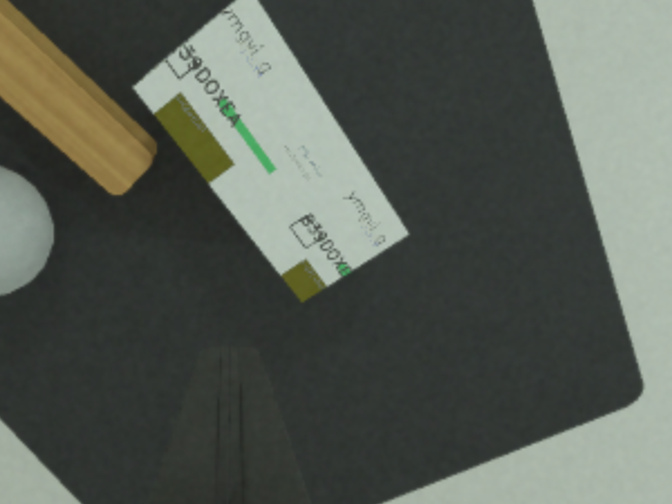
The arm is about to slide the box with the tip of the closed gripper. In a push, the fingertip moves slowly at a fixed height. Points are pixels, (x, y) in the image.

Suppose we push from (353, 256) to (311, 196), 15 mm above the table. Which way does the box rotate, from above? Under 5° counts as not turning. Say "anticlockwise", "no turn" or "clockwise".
no turn
